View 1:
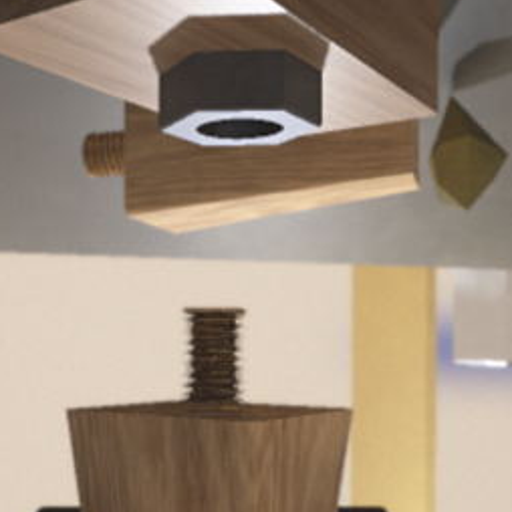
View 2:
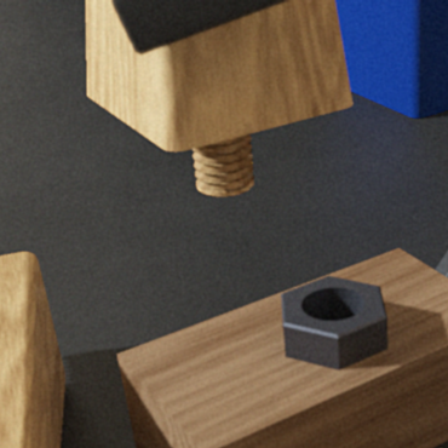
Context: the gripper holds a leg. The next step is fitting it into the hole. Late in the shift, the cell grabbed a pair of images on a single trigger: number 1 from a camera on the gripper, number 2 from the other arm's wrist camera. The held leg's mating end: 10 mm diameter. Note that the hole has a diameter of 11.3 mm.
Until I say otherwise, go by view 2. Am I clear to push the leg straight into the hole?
Not yet. Move the leg 17 mm right and 4 mm toward the camera. Then guide it straight in.
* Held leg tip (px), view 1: [214, 308]
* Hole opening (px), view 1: [239, 129]
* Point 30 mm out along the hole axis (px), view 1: [238, 363]
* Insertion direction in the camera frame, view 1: [0.00, -1.00, -0.01]
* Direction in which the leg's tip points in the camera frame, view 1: [0.01, -1.00, 0.01]
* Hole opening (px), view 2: [332, 303]
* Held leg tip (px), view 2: [225, 185]
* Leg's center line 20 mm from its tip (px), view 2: [214, 67]
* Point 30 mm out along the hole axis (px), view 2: [325, 145]
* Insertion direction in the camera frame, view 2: [0.04, 0.84, 0.55]
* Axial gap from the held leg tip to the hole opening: 22 mm
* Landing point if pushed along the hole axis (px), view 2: [238, 299]
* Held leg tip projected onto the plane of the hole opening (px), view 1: [214, 157]
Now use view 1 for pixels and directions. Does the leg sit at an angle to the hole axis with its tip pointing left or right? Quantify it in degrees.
Right, 0.3 degrees
